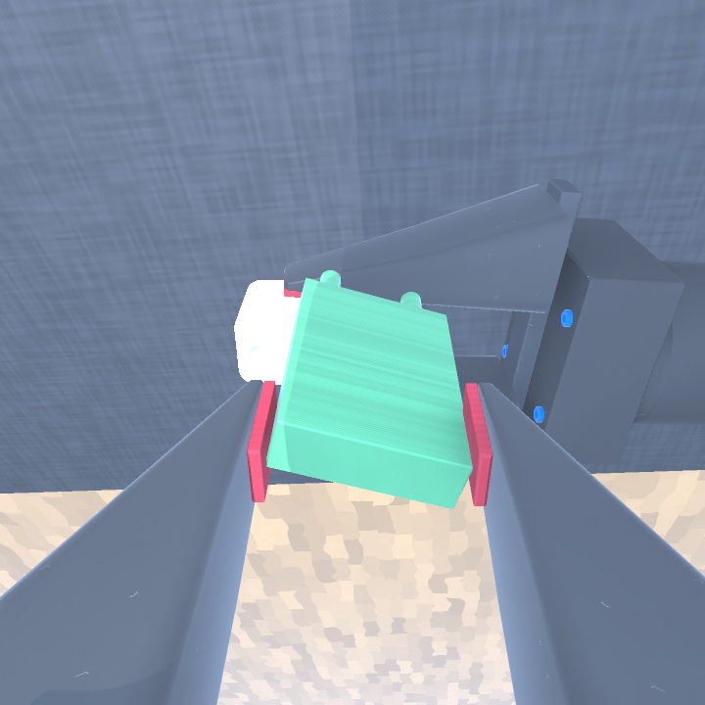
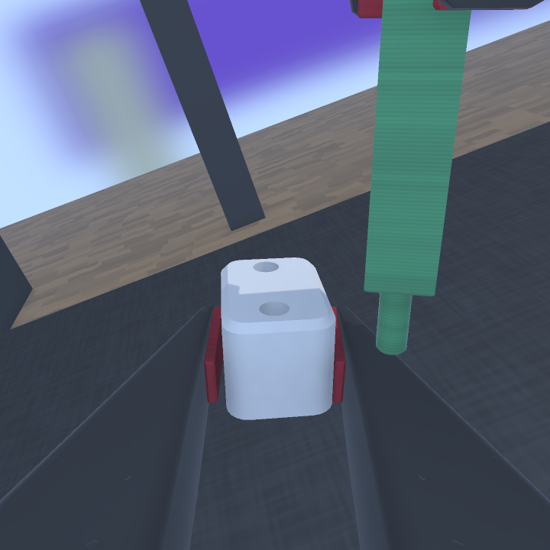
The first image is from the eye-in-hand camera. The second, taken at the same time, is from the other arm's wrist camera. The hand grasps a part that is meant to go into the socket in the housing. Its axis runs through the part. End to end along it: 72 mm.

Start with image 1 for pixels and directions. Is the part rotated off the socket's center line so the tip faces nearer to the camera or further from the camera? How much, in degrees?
0°

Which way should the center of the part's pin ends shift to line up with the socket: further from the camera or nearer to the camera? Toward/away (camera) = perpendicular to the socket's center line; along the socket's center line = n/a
Further

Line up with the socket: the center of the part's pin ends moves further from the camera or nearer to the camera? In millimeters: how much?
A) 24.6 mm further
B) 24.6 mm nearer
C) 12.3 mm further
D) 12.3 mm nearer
A

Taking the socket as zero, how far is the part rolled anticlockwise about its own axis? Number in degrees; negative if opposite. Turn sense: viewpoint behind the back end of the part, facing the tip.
-16

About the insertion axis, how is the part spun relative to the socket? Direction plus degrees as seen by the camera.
CW 16°

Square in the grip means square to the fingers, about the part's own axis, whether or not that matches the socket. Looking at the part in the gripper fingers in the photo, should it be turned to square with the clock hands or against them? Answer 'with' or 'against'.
against

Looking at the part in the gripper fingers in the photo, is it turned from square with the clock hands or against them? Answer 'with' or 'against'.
with

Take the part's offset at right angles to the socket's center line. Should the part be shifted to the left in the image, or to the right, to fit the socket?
It should be shifted to the left.

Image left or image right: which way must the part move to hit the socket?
Image left

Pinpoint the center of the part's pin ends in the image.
(371, 289)

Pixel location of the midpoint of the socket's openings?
(298, 356)

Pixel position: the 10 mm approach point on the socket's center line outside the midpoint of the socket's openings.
(294, 375)

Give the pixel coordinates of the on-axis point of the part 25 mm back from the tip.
(370, 335)

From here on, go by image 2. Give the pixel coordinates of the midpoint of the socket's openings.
(269, 285)

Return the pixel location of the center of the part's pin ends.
(389, 318)

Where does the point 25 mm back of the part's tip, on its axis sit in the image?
(400, 198)

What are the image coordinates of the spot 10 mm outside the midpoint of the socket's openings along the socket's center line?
(269, 246)

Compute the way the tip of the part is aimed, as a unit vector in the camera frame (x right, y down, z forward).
[0.01, 0.91, 0.42]

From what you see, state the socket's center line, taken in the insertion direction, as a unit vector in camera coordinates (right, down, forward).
[0.01, 0.91, 0.42]

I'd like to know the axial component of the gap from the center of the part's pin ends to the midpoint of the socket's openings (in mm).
1.4

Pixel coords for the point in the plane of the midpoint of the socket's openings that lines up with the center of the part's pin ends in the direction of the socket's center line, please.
(389, 324)

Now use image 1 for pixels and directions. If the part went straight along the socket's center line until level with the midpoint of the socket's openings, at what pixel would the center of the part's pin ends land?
(371, 286)

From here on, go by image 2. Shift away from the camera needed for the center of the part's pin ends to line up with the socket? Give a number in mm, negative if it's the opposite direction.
16.1

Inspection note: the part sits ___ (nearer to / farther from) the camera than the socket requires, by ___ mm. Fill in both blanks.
Nearer to, 16.1 mm
